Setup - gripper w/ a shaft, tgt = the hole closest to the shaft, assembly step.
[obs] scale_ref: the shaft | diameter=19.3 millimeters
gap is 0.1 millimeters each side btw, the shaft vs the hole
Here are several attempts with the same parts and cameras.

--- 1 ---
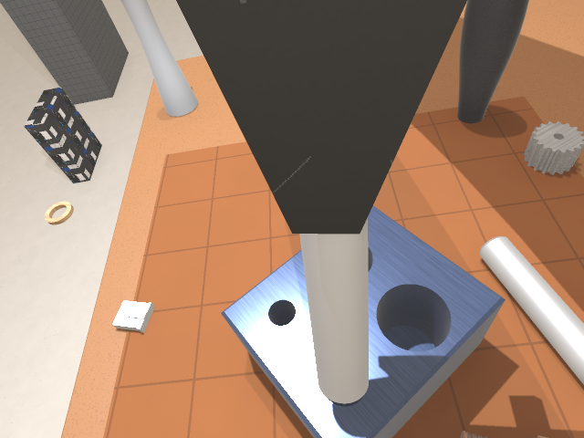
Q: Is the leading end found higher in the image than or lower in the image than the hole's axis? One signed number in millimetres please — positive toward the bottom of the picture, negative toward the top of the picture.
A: 5.2
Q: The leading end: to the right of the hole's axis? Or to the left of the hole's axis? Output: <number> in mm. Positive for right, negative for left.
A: 0.3
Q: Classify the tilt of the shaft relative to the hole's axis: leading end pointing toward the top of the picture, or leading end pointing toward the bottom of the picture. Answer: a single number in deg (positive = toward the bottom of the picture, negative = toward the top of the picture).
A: 18
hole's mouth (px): (344, 381)
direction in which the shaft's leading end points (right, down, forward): [0.11, 0.83, 0.55]

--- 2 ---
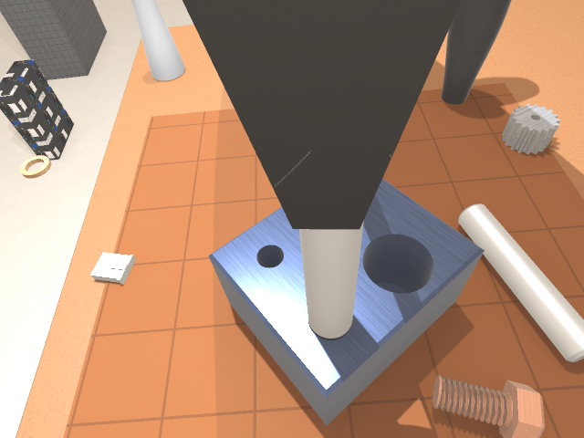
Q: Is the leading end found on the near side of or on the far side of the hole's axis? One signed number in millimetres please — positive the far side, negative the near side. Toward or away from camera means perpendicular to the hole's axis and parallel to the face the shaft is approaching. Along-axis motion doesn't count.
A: 0.0
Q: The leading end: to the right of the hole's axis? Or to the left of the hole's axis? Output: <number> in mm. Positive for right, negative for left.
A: 0.0
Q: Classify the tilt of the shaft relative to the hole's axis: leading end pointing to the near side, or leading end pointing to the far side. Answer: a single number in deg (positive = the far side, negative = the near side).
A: 0
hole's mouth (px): (330, 318)
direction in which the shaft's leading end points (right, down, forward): [0.07, 0.61, 0.79]
